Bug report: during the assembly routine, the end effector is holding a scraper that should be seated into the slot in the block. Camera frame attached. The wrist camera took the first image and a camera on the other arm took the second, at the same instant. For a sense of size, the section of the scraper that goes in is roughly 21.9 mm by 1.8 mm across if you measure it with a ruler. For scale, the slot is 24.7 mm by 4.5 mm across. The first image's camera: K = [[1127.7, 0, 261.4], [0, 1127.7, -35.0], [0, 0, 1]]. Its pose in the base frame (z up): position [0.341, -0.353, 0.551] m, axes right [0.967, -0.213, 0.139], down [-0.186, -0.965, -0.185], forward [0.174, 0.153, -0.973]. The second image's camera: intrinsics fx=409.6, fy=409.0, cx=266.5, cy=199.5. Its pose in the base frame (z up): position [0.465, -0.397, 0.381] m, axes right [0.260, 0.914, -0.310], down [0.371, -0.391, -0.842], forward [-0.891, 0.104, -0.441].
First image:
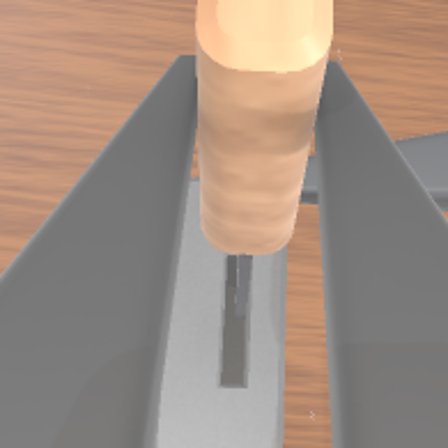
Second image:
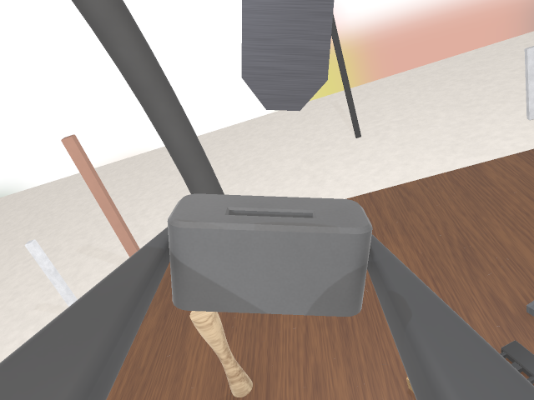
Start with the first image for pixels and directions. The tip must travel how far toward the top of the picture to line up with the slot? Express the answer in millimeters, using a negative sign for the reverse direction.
-2
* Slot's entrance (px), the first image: [235, 317]
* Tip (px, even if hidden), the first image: [242, 262]
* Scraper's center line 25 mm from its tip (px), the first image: [246, 216]
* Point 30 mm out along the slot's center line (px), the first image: [238, 274]
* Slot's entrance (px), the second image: [270, 212]
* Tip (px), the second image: [283, 110]
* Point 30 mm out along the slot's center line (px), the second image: [274, 107]
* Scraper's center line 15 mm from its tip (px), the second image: [285, 49]
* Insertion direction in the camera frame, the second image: [-0.03, 0.93, 0.36]
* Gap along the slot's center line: 30 mm
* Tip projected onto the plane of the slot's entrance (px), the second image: [278, 213]
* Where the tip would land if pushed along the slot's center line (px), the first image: [238, 306]
